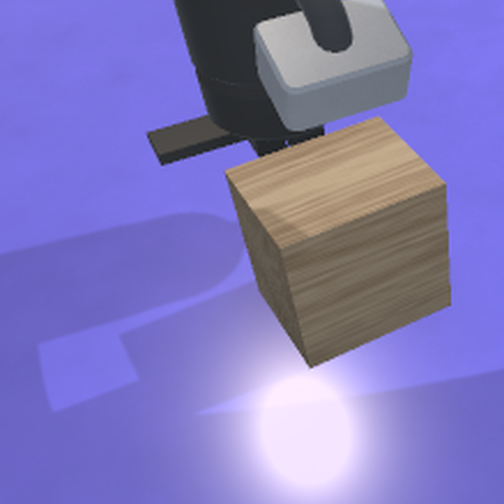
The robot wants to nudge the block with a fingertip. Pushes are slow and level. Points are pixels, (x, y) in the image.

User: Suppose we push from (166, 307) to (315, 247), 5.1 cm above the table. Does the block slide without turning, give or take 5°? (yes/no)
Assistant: no
